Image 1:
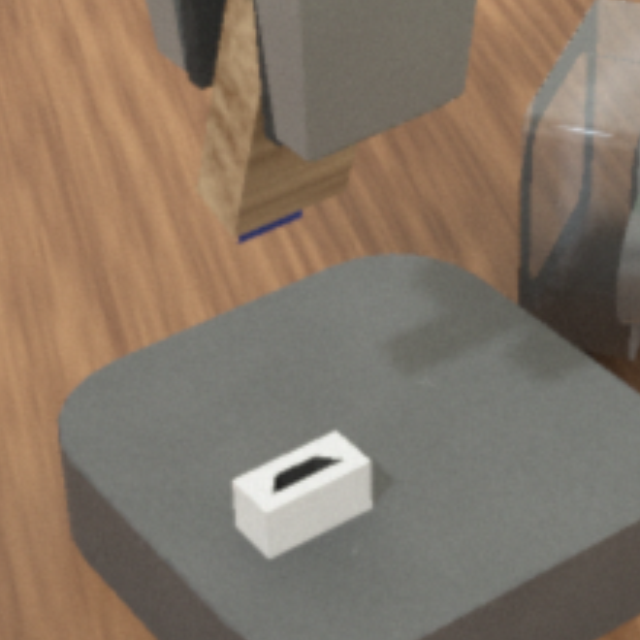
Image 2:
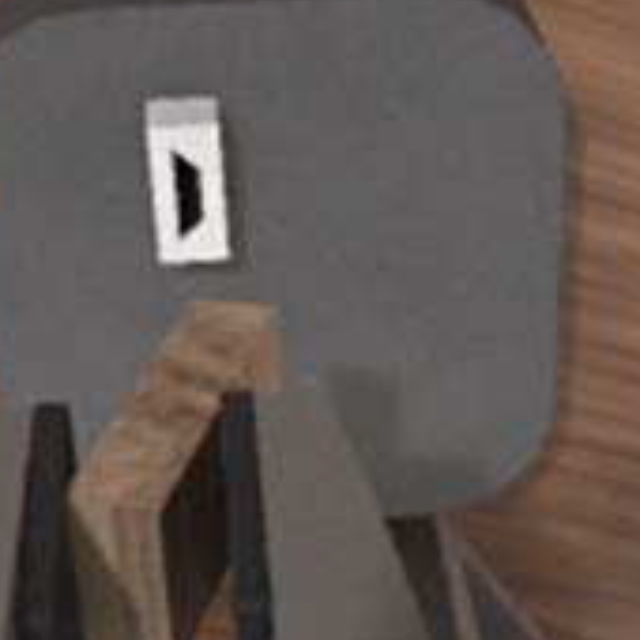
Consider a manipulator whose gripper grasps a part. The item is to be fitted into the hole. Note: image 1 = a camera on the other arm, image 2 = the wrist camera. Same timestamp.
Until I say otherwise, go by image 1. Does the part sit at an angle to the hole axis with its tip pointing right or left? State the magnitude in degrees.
Left, 9.6 degrees
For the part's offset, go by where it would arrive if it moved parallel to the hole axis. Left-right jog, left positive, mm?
-2.2 mm
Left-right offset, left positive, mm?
2.2 mm
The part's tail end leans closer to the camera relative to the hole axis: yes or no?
Yes
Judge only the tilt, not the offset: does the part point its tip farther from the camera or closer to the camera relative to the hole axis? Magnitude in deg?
Farther, 16.3 degrees
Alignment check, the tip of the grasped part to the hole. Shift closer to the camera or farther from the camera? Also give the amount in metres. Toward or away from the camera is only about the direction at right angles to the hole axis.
Closer, 0.0041 m
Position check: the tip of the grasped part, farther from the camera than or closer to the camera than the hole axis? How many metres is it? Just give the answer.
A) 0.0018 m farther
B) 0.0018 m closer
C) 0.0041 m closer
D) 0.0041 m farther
D
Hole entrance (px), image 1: x=301, y=471
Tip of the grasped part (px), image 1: x=264, y=225
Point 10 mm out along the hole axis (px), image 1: x=297, y=389
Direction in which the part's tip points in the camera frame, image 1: [-0.14, 0.66, 0.74]
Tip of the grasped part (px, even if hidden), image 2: x=258, y=346
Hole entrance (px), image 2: x=188, y=195
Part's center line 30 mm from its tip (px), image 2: x=124, y=580
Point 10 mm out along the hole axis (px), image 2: x=191, y=248
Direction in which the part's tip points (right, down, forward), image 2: [0.23, -0.59, 0.77]
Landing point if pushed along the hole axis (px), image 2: x=242, y=195
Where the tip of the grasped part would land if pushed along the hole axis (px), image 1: x=277, y=445
